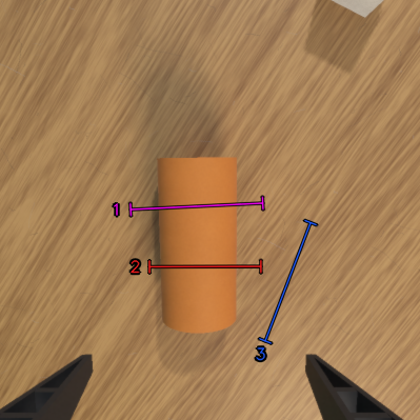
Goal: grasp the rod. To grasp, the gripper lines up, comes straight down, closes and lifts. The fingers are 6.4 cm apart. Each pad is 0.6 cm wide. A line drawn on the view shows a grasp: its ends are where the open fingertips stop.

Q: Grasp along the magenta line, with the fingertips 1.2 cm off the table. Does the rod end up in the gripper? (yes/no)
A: yes
